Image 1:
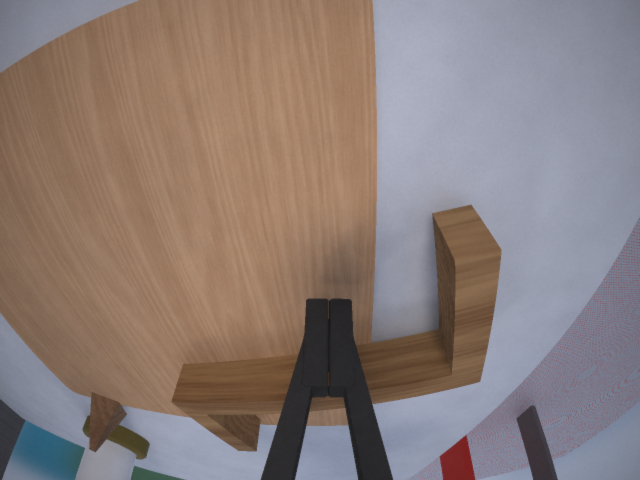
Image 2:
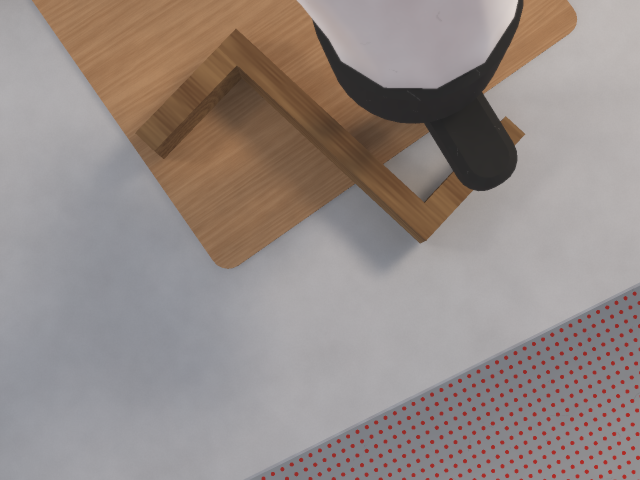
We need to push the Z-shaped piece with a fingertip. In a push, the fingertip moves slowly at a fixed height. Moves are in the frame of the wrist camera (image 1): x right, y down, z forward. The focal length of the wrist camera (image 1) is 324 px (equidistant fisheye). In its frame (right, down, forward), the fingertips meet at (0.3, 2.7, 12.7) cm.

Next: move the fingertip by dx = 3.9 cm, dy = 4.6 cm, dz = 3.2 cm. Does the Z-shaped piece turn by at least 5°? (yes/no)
yes
